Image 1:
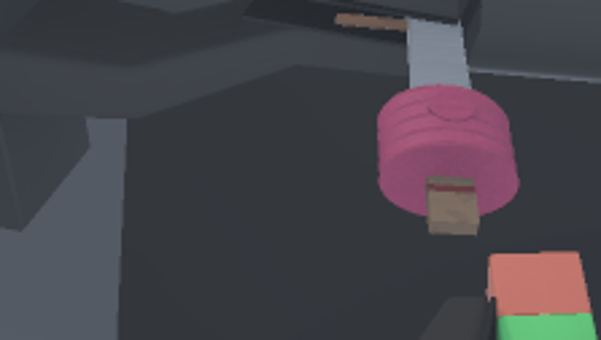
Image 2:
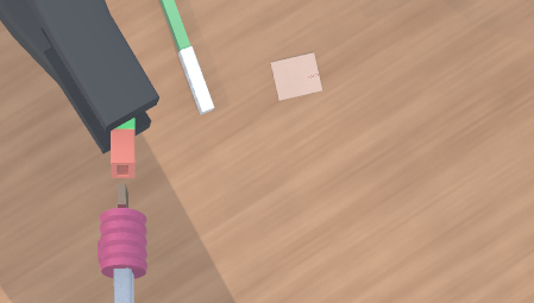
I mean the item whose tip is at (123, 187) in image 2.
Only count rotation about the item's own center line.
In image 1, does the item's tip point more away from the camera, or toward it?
toward
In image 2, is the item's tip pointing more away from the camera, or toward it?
away
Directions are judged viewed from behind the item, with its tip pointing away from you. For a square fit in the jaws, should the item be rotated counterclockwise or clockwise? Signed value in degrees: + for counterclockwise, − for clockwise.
-6.5
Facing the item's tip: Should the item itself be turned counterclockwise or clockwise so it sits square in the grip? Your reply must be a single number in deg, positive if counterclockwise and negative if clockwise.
6.5
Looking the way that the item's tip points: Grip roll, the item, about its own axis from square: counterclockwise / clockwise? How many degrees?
counterclockwise, 6.5°
